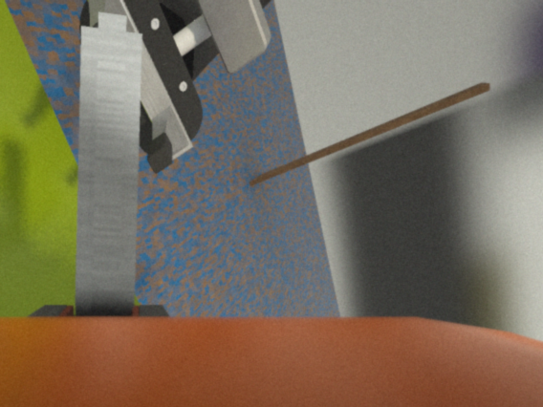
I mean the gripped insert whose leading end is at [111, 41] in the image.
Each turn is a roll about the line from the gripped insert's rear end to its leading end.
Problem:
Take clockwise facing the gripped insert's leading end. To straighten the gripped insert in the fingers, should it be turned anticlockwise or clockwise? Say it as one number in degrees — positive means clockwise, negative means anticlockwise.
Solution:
6
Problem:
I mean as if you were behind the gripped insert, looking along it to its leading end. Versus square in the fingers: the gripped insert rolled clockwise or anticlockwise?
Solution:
Clockwise
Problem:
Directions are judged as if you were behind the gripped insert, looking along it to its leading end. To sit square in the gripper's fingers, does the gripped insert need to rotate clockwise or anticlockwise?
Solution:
Anticlockwise
